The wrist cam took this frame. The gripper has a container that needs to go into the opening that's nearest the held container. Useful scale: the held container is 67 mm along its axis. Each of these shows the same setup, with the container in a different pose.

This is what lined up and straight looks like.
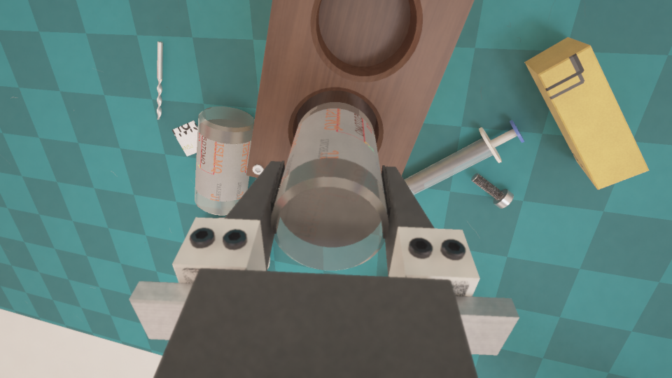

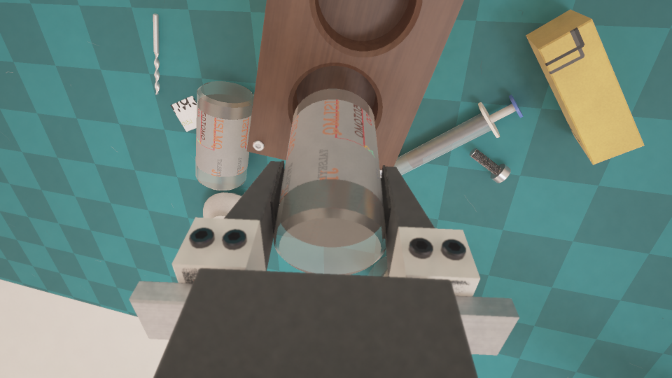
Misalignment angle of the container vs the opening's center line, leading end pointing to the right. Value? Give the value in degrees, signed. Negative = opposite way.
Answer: -1

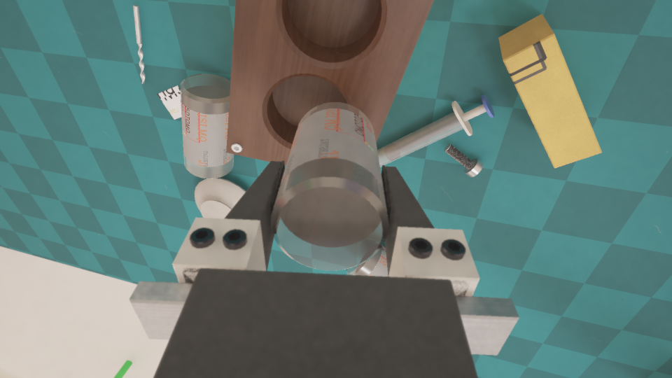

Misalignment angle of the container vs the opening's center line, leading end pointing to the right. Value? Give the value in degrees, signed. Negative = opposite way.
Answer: 1

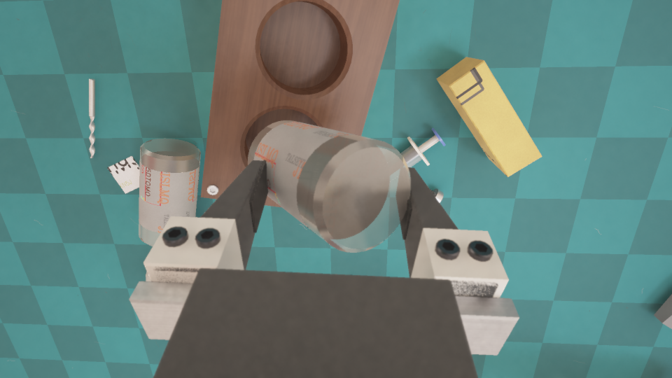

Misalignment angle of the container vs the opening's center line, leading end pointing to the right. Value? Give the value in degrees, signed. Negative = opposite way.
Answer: -20

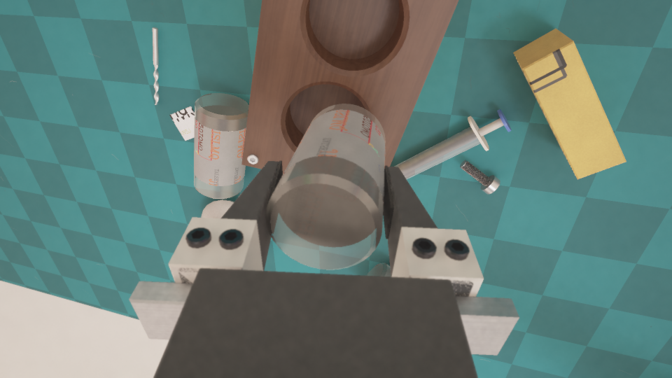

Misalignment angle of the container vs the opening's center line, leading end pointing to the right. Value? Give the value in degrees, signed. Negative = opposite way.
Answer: 6

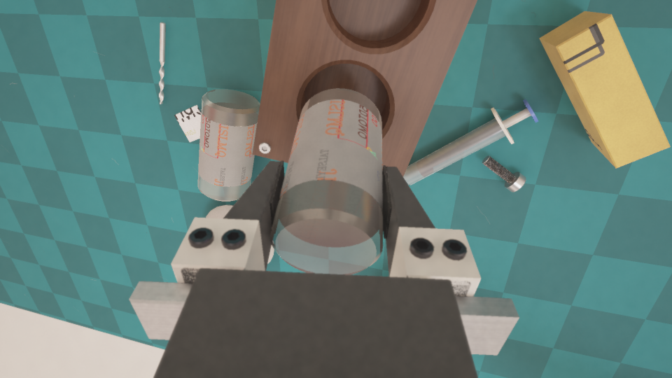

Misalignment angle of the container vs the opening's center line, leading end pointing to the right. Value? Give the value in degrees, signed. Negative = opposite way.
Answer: 3

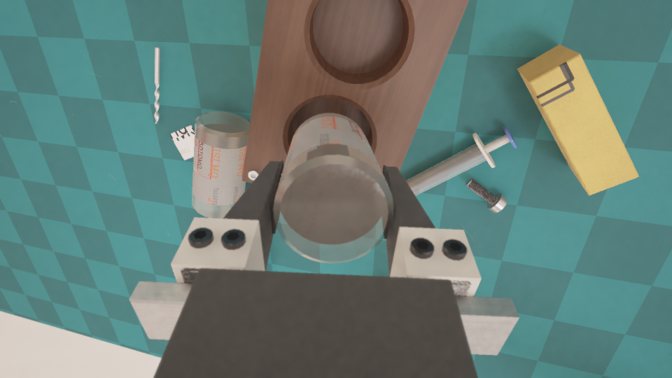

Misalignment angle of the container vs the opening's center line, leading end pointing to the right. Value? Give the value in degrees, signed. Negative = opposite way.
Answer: -3
